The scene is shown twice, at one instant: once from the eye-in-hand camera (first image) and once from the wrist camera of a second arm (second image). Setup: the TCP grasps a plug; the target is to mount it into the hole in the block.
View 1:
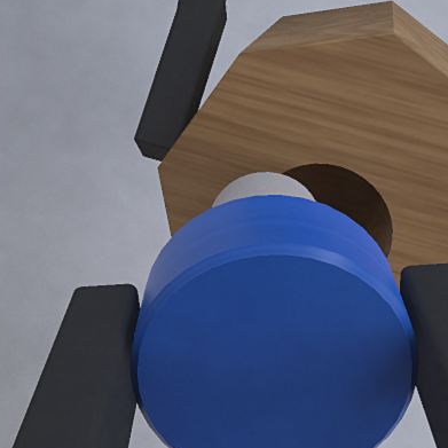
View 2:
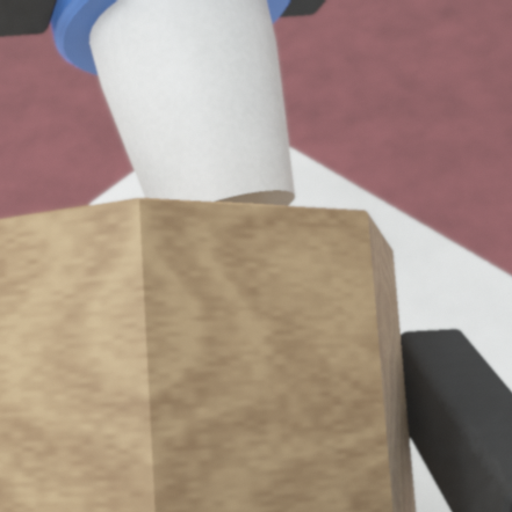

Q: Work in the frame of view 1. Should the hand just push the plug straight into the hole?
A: No. Tilt the plug's back end 10 degrees left, pivoting on its tip. Shift the plug 9.6 mm right and 0.8 mm away from the camera. Then slide it straight in.

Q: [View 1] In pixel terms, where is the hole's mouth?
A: x=320, y=232

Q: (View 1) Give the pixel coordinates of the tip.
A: x=264, y=224

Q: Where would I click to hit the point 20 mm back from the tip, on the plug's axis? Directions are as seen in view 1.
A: x=268, y=279

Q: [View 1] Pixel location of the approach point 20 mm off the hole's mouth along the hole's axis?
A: x=309, y=278

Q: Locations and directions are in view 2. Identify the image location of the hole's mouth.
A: x=158, y=264

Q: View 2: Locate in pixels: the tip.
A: x=226, y=215

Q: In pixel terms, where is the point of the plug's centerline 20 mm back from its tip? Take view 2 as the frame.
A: x=191, y=79

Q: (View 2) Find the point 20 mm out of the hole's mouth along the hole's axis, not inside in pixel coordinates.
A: x=150, y=123

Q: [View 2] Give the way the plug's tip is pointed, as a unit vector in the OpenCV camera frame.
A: [0.23, 0.96, -0.13]

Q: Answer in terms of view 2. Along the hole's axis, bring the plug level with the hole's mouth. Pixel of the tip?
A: x=229, y=259

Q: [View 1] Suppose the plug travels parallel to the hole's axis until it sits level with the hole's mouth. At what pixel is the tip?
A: x=269, y=212
